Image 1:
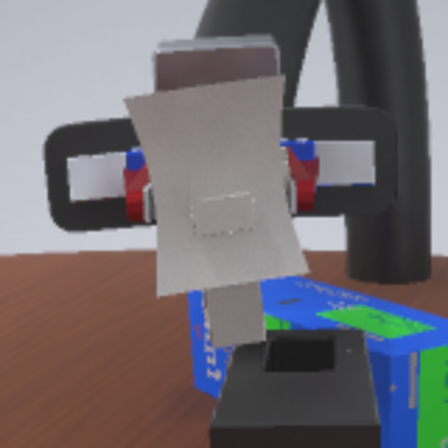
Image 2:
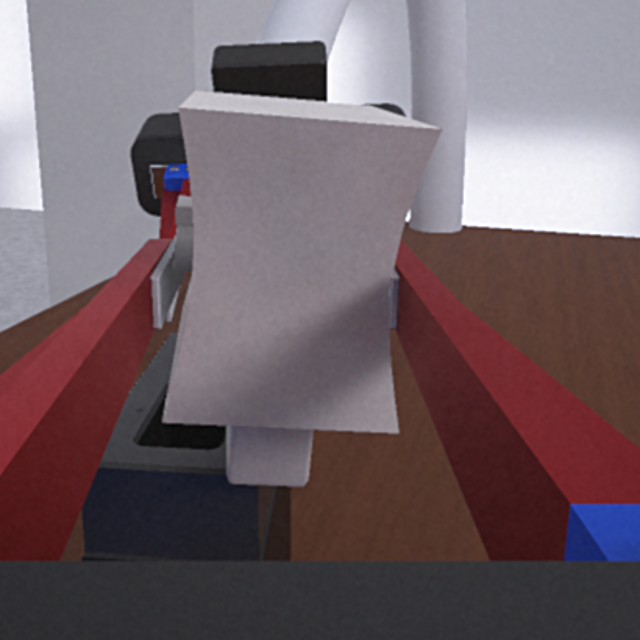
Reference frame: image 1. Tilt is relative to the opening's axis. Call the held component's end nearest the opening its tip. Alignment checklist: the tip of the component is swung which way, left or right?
right

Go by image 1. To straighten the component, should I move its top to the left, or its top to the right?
Top to the right

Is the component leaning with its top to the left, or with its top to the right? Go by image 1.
Top to the left

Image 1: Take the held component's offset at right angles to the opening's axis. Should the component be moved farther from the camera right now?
No

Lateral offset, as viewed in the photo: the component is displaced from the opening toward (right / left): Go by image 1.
Left
